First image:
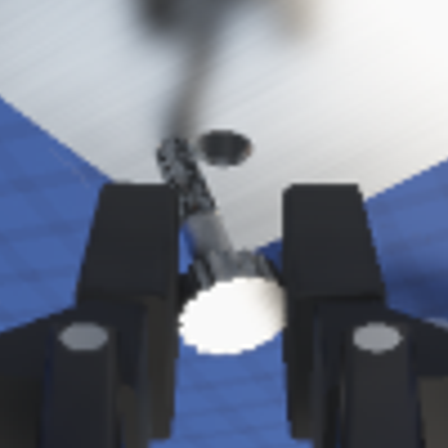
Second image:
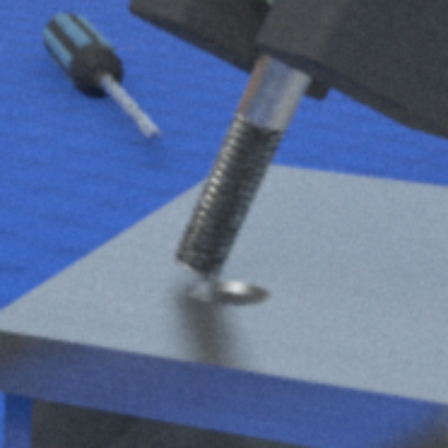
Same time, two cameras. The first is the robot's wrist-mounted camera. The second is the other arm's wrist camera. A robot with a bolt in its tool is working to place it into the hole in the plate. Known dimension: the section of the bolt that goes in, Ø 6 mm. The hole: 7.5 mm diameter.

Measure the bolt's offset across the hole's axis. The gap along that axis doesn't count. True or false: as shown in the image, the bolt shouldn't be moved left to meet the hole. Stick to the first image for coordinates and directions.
True

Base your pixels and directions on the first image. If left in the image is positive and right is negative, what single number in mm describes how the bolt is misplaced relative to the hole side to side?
+7.4 mm

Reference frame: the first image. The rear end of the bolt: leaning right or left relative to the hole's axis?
right

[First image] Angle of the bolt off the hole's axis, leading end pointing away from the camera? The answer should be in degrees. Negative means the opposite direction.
13

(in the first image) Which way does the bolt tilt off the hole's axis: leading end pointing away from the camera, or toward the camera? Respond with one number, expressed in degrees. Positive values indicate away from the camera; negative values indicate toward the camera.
13

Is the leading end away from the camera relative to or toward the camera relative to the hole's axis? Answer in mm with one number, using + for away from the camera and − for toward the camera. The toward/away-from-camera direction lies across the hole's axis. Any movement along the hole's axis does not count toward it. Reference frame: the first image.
-0.2
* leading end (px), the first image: x=173, y=151
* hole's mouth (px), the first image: x=223, y=148
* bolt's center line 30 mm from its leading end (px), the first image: x=224, y=286
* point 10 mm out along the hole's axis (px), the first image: x=222, y=200
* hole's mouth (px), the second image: x=229, y=293
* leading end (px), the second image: x=196, y=265
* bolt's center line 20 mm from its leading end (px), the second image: x=270, y=100
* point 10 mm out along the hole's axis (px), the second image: x=237, y=201
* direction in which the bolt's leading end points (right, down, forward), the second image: [-0.33, 0.81, 0.48]
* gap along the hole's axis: 1.0 mm
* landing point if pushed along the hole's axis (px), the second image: x=195, y=275
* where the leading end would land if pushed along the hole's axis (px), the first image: x=174, y=146

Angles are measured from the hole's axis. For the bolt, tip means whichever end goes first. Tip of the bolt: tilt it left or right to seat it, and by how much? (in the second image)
Right by 18°

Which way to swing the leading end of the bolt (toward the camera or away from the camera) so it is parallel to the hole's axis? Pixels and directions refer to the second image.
toward

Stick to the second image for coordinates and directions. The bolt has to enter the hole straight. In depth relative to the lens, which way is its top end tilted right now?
Toward the lens
